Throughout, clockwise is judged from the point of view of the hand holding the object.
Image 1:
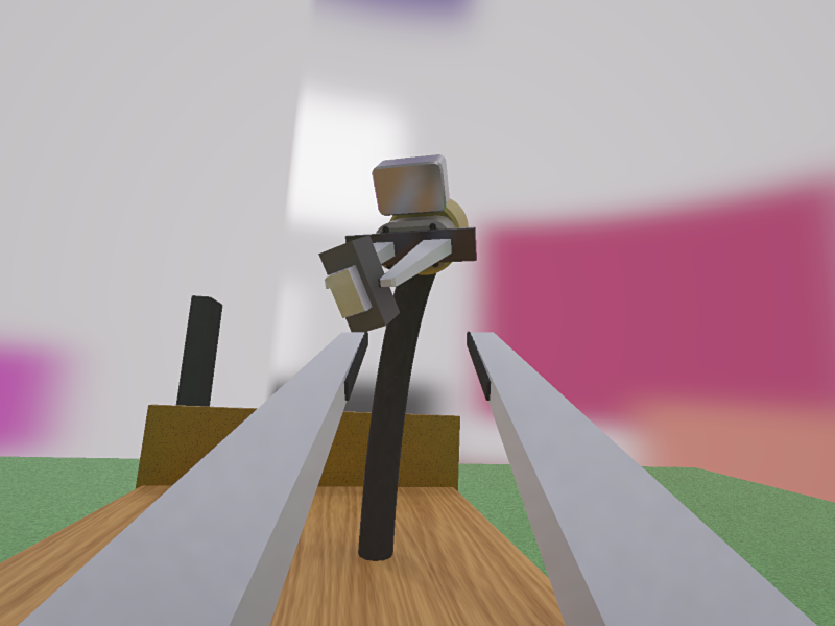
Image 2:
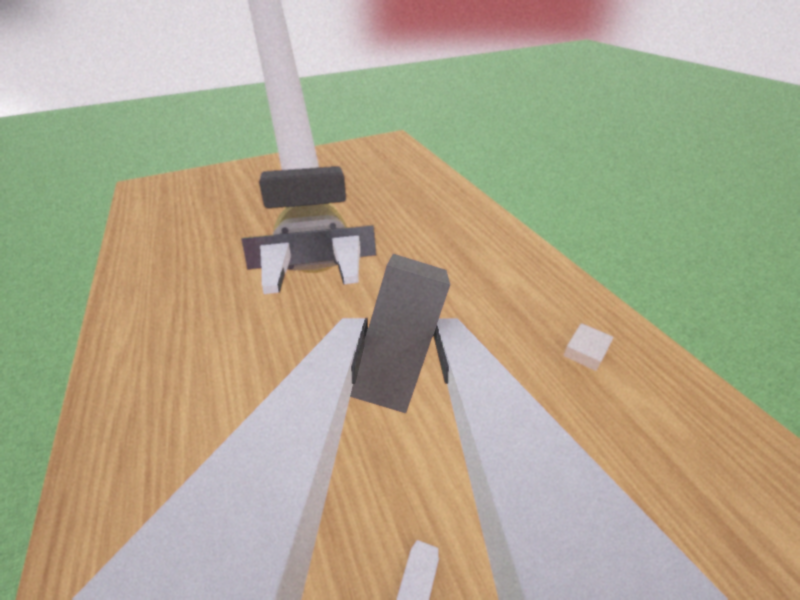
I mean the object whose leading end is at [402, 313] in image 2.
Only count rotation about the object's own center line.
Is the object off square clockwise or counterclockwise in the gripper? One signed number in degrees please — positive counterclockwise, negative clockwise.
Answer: -17
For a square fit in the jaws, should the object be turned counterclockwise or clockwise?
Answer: counterclockwise
